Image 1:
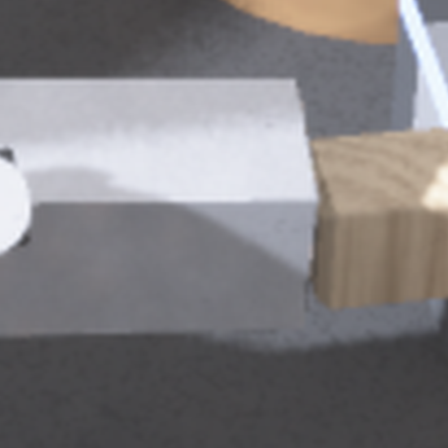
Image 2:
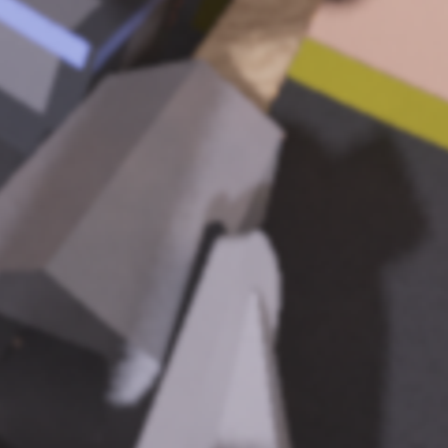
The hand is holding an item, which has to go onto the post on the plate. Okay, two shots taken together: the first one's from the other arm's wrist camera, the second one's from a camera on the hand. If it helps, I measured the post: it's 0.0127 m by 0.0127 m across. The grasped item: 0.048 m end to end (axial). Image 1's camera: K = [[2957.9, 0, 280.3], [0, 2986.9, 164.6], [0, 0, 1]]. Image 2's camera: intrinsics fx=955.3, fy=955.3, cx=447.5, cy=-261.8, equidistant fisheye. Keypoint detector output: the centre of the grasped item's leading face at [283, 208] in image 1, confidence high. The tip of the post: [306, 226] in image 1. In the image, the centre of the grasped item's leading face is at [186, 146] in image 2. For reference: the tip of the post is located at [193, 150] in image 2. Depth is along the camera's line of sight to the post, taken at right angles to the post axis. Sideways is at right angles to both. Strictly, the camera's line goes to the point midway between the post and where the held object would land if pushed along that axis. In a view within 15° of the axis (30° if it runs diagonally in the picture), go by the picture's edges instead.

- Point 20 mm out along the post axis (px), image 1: [110, 245]
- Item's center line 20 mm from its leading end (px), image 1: [87, 210]
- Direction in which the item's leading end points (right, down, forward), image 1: [0.97, -0.01, 0.25]
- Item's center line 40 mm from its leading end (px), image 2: [71, 325]
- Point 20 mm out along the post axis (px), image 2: [140, 238]
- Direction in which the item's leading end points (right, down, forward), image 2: [0.05, -0.07, 1.00]
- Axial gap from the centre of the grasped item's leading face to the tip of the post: 2 mm
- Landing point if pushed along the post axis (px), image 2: [192, 137]
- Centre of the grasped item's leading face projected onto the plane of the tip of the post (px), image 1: [306, 205]
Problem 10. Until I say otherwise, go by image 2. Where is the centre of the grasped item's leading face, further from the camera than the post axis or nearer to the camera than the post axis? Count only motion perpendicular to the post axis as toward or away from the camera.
Nearer
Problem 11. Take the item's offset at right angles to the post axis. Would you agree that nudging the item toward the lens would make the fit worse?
Yes
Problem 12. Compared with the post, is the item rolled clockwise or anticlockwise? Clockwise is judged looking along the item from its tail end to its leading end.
Anticlockwise
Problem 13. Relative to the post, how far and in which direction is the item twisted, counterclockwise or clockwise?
It's twisted 11° counterclockwise.
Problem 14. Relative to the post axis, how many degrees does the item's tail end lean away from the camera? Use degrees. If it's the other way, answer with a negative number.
-6
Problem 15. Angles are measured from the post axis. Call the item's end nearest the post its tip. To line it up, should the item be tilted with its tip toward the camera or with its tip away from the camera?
Tilt it 6° with its tip toward the camera.
